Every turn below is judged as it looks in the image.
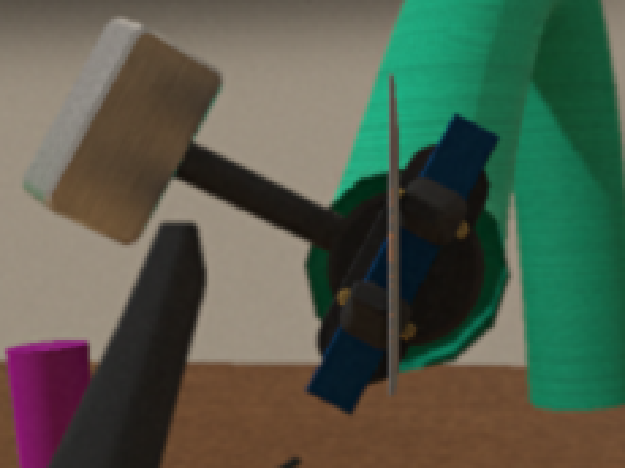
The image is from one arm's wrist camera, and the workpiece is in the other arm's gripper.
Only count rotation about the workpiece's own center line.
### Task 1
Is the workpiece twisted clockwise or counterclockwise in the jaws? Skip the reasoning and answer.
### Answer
counterclockwise
